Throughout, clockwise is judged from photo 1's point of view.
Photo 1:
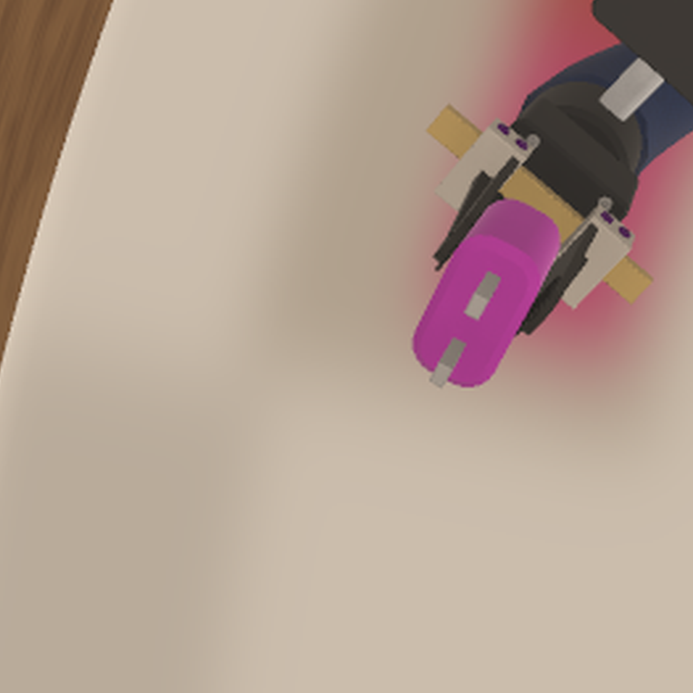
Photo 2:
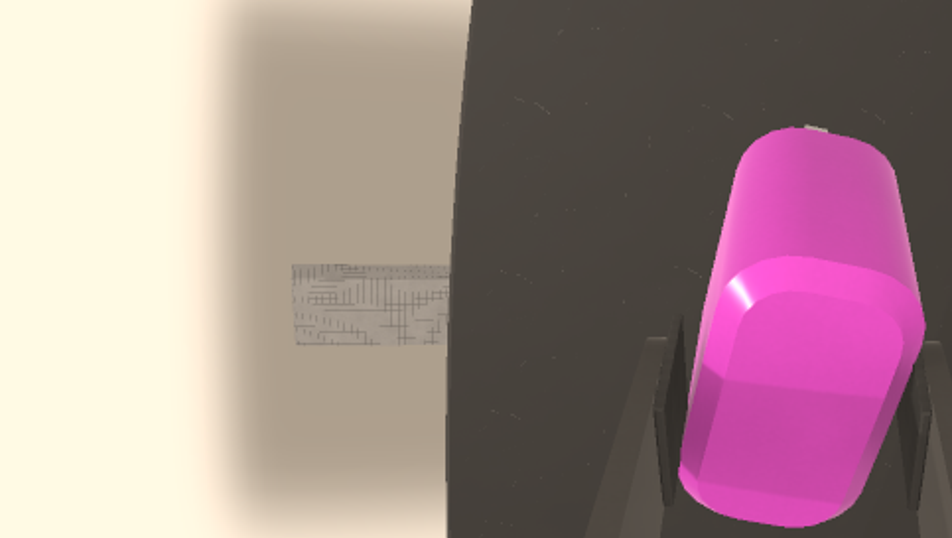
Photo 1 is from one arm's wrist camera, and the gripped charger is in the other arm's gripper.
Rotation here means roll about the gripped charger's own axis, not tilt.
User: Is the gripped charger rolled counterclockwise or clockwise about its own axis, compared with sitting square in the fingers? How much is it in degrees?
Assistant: counterclockwise, 13°

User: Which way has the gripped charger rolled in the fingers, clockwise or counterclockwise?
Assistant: counterclockwise
